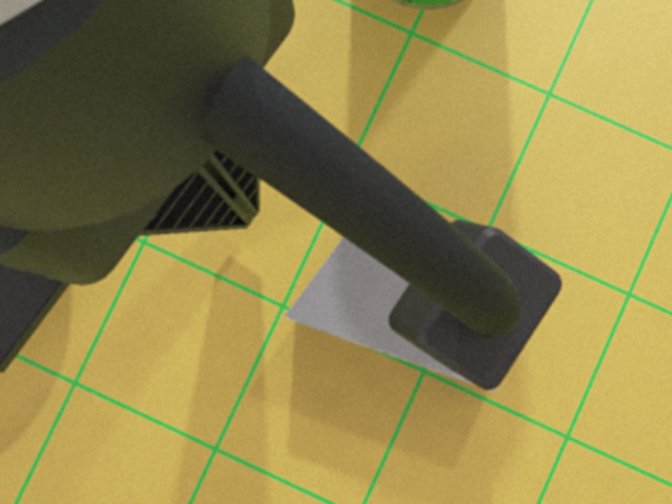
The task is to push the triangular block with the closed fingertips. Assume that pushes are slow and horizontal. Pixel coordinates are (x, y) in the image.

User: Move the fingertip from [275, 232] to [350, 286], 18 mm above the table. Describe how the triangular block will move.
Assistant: It slides along with almost no turn.

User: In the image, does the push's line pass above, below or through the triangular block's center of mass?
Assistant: Through it

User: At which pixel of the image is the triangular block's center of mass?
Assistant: [381, 309]
